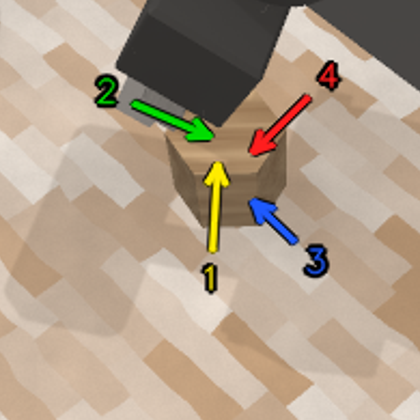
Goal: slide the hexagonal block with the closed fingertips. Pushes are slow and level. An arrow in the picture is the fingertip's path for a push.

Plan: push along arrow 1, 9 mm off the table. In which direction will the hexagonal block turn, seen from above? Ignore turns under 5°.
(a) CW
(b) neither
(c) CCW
a
